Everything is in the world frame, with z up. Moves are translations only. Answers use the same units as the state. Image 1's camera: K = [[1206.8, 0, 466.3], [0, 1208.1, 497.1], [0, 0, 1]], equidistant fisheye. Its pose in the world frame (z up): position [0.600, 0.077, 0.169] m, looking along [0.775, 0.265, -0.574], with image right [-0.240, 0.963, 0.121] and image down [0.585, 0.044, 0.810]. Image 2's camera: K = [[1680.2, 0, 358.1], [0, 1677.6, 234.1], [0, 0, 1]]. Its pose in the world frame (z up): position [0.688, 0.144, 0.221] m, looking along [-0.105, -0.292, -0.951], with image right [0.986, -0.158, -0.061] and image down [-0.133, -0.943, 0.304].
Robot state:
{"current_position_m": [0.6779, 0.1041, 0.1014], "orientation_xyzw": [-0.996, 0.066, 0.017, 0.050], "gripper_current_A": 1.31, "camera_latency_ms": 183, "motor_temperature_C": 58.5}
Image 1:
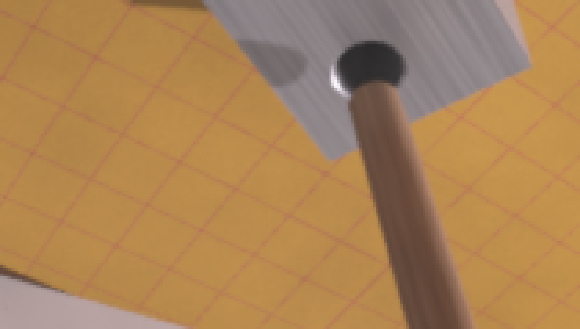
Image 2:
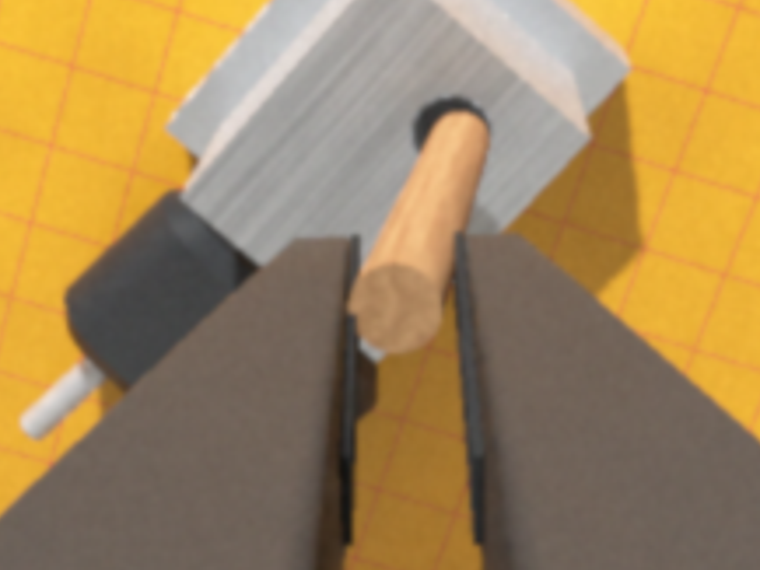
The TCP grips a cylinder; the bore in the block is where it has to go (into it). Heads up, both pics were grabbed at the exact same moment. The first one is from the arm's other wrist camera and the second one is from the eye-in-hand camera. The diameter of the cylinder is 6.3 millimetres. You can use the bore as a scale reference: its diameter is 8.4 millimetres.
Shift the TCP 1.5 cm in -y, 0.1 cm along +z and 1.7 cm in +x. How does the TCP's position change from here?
[0.0170, -0.0150, 0.0010]
